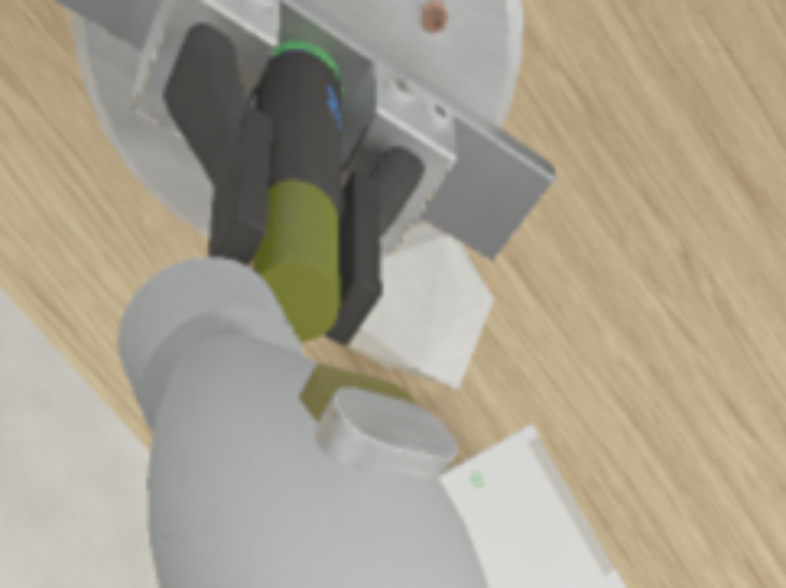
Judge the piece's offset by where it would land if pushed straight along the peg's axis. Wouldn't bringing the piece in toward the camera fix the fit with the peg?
No
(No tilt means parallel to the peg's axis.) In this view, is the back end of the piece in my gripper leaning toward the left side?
No
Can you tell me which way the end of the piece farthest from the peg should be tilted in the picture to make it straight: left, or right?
Left
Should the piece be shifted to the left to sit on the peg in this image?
No
